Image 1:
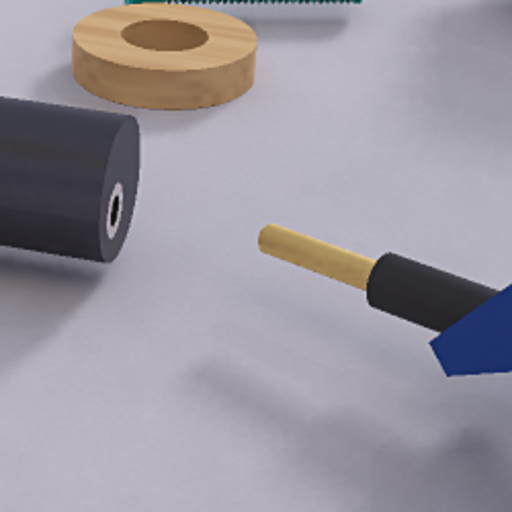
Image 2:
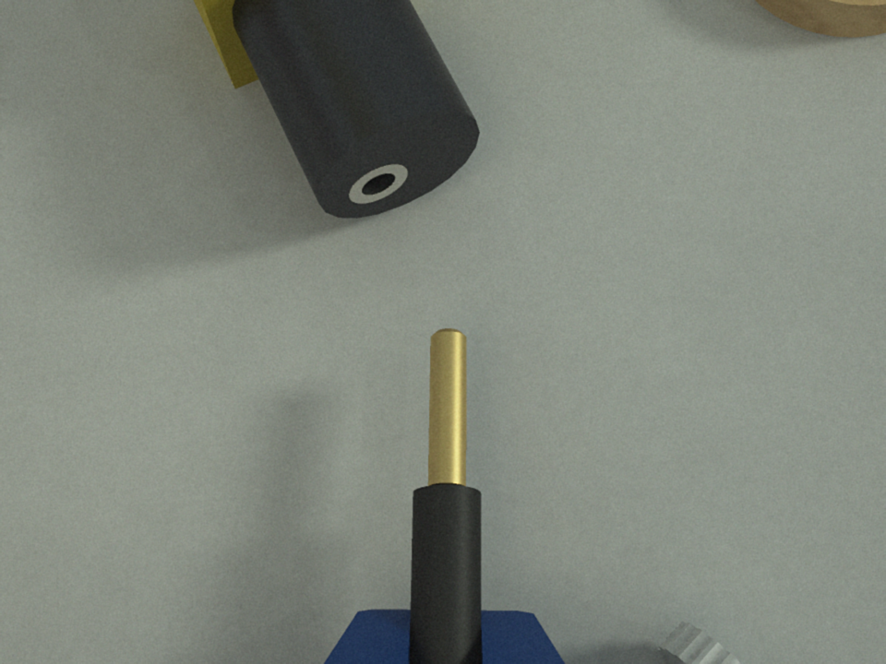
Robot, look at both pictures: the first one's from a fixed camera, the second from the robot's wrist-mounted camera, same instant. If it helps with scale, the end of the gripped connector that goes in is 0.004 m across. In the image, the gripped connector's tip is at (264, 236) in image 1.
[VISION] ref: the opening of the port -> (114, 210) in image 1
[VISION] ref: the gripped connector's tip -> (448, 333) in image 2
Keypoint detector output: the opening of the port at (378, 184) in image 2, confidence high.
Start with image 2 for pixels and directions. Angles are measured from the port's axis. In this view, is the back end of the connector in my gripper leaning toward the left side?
Yes
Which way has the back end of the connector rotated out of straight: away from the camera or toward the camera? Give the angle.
Toward the camera, 6.3°
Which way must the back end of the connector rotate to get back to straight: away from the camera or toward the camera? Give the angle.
Away from the camera, 6.3°
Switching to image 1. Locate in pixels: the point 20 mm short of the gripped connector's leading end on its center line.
(396, 285)
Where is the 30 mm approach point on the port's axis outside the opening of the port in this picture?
(341, 247)
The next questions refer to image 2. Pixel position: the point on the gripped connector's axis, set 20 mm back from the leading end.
(446, 511)
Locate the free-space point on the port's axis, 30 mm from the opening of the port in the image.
(491, 409)
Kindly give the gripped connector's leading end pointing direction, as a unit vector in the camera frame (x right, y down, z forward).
[0.01, -0.93, 0.37]
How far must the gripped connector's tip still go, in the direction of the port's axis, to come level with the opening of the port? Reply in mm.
20.1 mm
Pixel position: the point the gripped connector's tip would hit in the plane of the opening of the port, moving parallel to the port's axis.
(374, 185)
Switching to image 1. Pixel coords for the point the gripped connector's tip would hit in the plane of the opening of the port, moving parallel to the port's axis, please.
(113, 212)
